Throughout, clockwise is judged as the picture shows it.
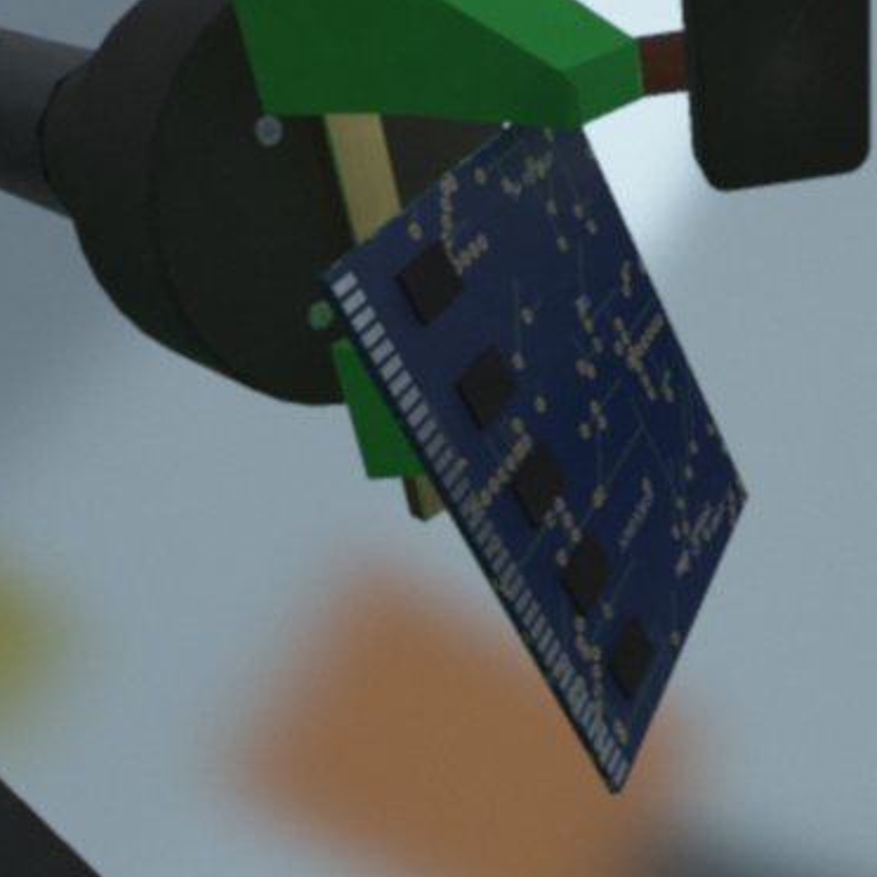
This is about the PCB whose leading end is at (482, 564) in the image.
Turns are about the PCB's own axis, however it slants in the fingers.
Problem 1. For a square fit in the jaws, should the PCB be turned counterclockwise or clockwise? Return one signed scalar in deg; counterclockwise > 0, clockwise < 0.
-19

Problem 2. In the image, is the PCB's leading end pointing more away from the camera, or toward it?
toward
